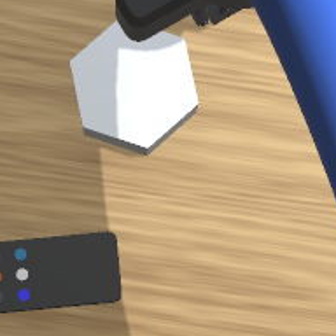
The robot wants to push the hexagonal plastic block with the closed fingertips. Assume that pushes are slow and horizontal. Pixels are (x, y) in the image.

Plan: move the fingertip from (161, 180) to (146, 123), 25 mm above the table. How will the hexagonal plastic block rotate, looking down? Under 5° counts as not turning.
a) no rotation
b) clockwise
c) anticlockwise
a
